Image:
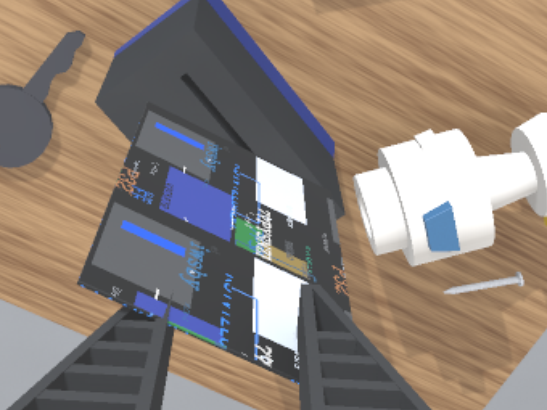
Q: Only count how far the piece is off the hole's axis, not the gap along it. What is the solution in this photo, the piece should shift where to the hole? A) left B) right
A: B

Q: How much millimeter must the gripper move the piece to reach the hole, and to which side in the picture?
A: 1.7 mm to the right

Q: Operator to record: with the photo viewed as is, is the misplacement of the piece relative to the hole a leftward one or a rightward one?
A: Leftward

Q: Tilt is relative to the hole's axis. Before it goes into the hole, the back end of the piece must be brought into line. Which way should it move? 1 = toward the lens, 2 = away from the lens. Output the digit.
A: 2

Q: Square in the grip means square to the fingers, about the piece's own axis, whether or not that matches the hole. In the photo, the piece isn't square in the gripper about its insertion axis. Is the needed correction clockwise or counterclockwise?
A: Counterclockwise

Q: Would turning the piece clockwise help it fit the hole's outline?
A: Yes.

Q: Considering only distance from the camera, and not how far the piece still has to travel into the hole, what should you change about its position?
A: Move it farther from the camera

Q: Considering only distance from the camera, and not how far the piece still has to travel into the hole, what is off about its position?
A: It is too close to the camera
